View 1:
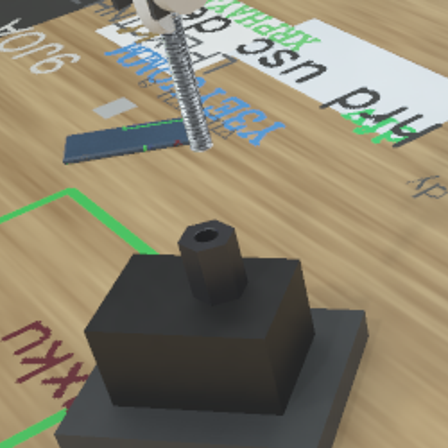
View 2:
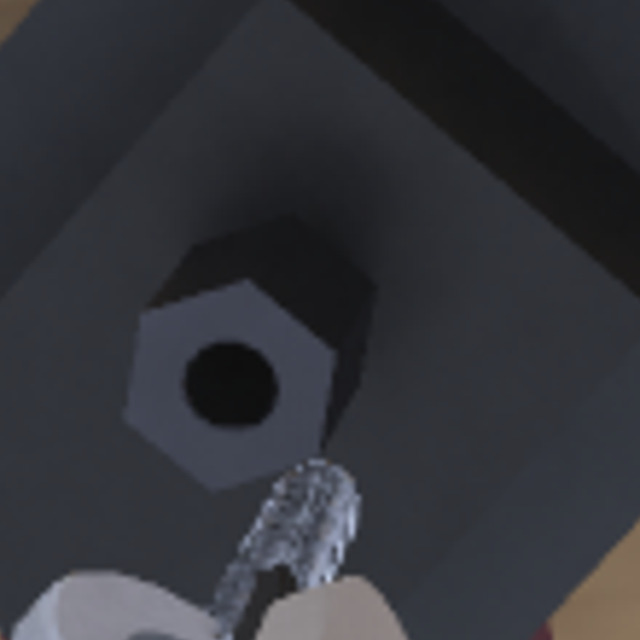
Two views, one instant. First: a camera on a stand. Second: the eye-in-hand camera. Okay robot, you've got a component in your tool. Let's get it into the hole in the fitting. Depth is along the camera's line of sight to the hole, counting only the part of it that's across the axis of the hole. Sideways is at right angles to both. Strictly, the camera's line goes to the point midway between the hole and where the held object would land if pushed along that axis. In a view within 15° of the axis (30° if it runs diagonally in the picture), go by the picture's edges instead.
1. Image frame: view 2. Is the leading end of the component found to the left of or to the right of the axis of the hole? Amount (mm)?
6 mm right

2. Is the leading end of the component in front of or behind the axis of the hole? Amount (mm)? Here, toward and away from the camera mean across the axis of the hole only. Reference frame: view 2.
5 mm in front

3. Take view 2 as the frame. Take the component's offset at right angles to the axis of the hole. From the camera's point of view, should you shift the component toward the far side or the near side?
The far side
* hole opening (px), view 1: (206,235)
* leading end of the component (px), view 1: (201,147)
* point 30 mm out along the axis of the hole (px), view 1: (165,86)
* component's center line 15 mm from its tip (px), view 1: (180,63)
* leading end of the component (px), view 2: (318,502)
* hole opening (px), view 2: (229,386)
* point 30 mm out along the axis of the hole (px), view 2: (99,587)
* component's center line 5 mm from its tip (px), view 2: (299,538)
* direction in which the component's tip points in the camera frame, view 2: [0.02, -0.29, 0.96]
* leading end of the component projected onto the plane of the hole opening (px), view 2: (392,365)
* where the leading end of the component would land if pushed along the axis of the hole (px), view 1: (228,251)
